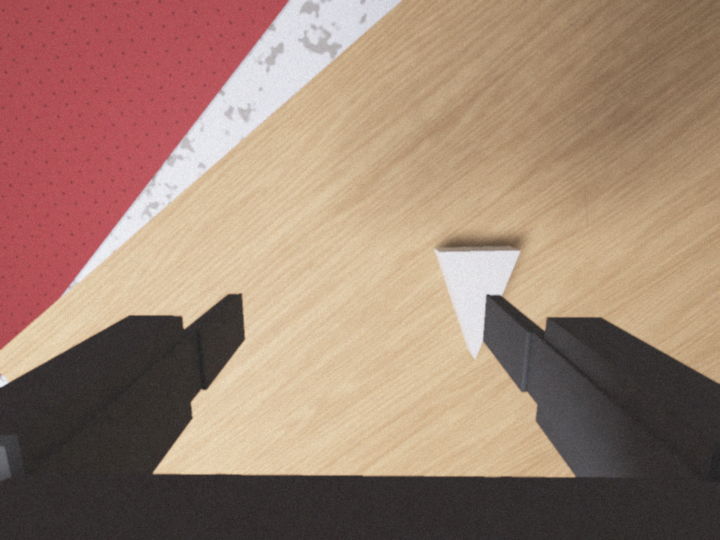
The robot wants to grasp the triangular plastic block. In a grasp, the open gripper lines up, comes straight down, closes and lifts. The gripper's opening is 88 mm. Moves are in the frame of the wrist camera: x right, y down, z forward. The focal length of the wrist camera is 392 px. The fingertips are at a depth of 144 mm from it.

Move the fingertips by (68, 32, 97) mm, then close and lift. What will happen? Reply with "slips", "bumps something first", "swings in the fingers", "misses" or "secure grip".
secure grip

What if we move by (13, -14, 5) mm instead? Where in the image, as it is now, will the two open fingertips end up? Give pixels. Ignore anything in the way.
(283, 277) and (514, 278)

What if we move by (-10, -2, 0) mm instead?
(216, 311) and (456, 312)

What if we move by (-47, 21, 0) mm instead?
(117, 373) and (356, 374)

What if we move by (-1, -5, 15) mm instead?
(252, 299) and (469, 300)

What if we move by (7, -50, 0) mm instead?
(263, 179) and (503, 179)

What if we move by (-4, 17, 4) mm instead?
(237, 359) and (471, 361)

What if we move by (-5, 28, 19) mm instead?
(245, 379) and (457, 380)

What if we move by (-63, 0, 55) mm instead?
(153, 303) and (325, 304)
